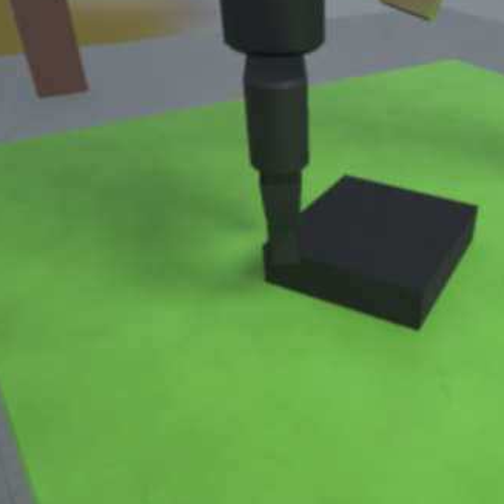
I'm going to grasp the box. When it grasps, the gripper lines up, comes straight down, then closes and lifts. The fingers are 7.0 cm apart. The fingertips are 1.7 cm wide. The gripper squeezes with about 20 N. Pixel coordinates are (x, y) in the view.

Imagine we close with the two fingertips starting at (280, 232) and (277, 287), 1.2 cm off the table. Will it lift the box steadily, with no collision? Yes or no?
No
